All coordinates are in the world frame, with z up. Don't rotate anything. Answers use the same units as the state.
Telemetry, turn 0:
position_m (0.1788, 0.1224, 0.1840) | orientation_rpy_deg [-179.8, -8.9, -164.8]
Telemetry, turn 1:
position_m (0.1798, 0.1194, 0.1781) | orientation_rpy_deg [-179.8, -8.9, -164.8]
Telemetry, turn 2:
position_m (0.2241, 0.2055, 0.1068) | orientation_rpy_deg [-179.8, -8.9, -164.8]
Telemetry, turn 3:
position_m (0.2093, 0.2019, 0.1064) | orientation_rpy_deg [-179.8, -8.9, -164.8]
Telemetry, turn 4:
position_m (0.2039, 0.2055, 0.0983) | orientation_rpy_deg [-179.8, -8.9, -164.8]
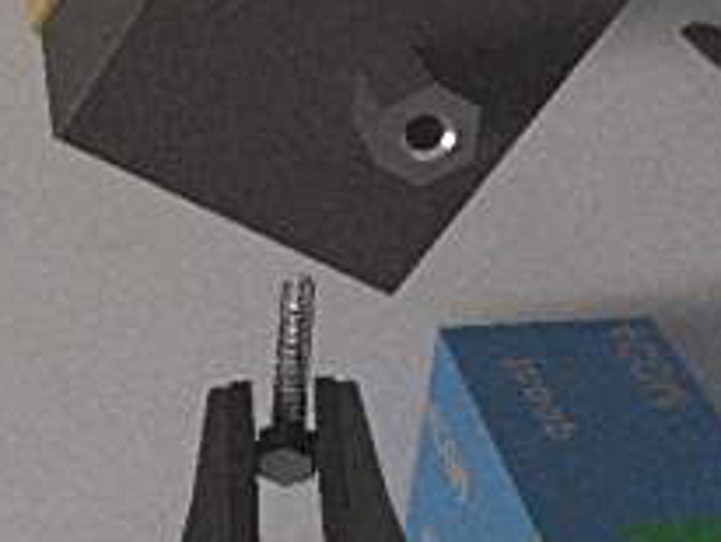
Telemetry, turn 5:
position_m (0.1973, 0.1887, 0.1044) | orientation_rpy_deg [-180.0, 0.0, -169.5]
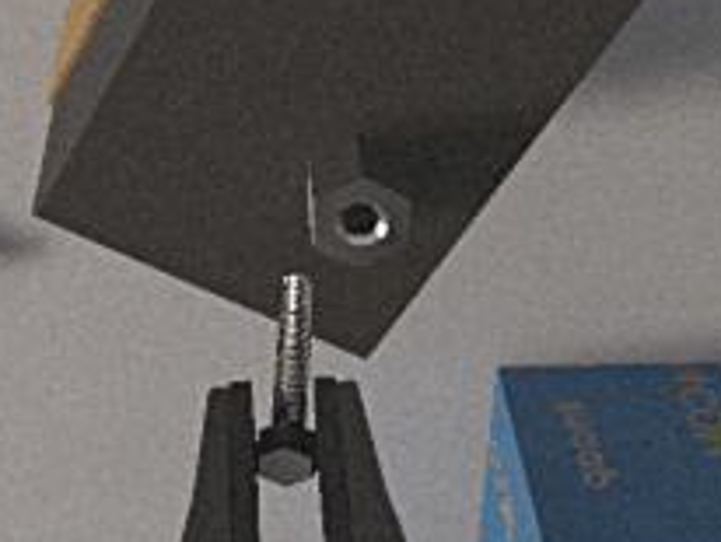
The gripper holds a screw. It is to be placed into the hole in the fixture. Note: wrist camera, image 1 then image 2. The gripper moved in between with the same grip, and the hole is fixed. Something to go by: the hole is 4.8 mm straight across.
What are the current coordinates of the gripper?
(0.1973, 0.1887, 0.1044)
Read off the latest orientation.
[-180.0, 0.0, -169.5]
